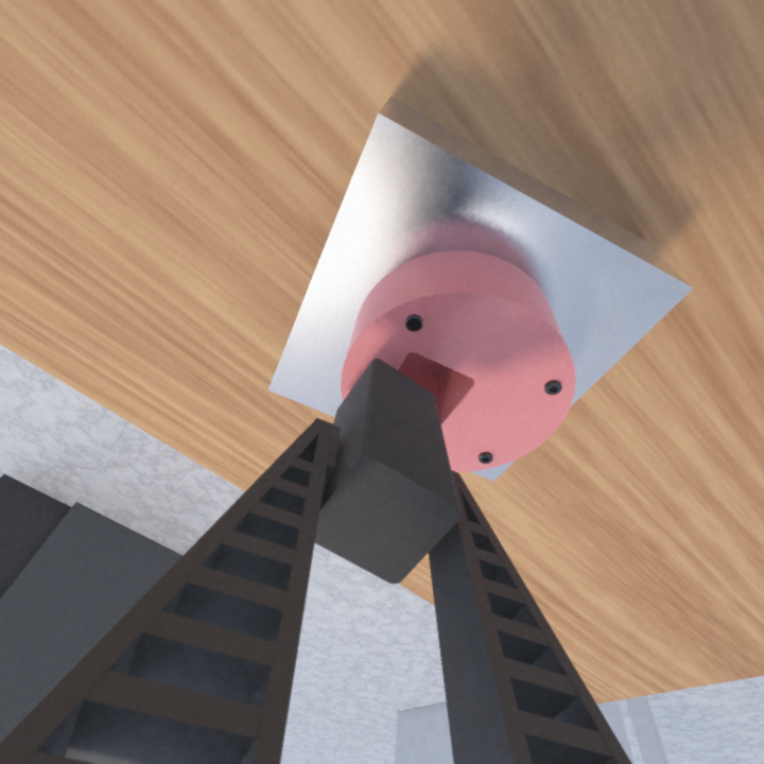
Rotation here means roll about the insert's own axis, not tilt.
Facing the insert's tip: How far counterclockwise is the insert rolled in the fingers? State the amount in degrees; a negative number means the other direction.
+9
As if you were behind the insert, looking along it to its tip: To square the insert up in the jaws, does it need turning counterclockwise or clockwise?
counterclockwise
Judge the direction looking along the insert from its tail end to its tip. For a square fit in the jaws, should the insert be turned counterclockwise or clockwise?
counterclockwise
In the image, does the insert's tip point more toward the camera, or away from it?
away
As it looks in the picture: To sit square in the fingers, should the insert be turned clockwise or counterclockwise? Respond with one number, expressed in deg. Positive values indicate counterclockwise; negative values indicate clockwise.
+9
